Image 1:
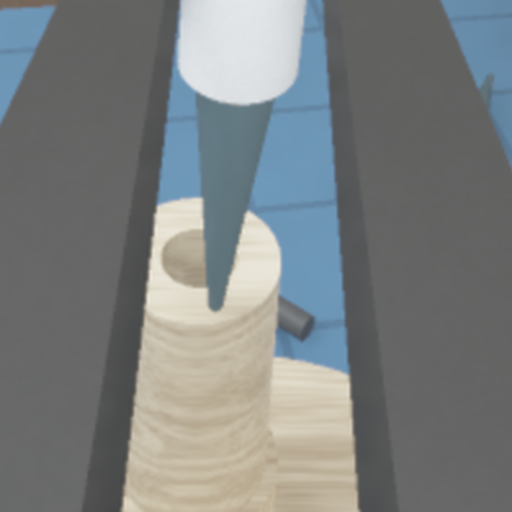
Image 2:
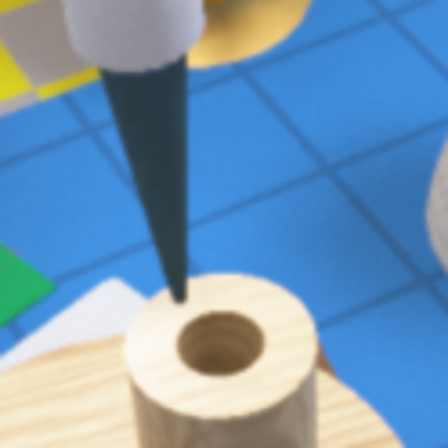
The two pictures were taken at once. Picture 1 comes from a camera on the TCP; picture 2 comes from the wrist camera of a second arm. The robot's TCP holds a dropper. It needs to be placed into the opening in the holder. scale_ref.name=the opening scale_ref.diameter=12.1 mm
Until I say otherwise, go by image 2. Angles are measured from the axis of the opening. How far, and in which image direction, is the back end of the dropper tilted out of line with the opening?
2° to the left

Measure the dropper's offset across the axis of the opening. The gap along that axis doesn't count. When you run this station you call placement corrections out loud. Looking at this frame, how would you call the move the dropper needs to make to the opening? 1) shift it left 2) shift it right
2

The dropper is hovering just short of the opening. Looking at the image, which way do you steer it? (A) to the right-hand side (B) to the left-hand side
A

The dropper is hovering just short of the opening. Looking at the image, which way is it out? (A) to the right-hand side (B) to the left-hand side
B

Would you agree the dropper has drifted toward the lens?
No
